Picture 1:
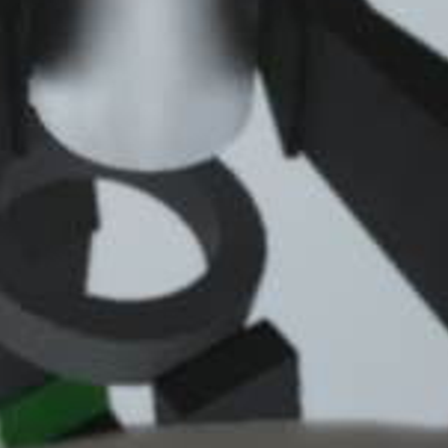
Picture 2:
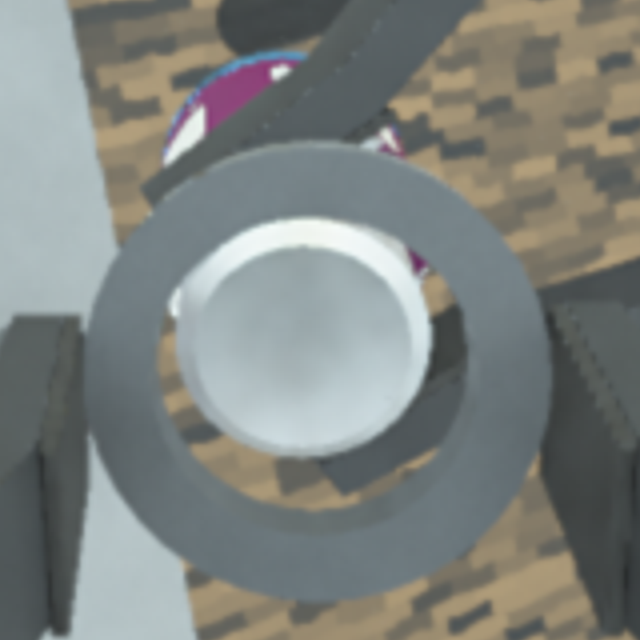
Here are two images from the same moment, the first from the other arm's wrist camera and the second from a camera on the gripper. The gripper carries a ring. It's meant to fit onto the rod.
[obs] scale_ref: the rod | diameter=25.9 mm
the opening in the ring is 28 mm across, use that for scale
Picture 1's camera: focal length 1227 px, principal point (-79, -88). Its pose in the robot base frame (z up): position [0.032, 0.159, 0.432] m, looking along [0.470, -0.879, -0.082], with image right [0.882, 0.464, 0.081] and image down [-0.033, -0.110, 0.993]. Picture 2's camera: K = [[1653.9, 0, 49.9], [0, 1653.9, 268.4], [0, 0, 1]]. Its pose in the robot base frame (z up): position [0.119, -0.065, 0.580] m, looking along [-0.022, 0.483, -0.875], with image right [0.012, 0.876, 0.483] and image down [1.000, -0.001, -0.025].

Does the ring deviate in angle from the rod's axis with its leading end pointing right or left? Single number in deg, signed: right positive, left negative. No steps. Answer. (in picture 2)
1
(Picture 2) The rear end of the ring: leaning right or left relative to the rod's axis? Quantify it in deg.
1 degree left
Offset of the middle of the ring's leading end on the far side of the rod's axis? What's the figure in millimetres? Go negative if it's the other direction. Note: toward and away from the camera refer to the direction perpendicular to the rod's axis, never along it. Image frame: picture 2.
-4.7
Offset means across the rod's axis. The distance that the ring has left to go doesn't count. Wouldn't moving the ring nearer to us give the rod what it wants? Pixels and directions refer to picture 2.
No
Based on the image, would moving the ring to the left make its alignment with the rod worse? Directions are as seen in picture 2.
No
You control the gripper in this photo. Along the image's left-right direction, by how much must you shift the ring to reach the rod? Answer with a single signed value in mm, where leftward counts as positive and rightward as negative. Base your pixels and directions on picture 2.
+0.7 mm
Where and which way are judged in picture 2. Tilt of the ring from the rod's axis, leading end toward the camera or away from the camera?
Away
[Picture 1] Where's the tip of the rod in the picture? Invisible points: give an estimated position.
(141, 102)
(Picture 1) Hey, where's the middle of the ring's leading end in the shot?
(108, 211)
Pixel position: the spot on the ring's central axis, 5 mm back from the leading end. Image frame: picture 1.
(102, 238)
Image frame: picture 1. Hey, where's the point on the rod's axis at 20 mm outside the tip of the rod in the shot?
(139, 214)
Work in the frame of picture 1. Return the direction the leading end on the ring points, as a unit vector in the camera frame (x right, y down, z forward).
[0.07, -0.84, -0.54]
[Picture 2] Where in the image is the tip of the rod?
(302, 347)
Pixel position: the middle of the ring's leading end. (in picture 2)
(311, 360)
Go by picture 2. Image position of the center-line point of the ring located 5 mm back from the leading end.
(311, 371)
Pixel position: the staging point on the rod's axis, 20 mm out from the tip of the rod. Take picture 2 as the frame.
(311, 424)
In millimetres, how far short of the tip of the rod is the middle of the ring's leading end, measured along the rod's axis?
16.5 mm
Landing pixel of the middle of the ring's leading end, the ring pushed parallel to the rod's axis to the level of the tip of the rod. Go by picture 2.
(303, 303)
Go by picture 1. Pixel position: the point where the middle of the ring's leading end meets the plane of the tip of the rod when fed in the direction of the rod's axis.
(108, 117)
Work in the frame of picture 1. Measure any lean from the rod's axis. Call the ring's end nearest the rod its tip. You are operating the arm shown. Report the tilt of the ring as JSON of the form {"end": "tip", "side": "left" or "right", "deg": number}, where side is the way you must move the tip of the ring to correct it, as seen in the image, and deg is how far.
{"end": "tip", "side": "left", "deg": 9}
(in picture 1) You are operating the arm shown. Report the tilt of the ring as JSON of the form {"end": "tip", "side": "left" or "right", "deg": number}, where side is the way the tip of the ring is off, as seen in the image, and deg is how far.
{"end": "tip", "side": "right", "deg": 9}
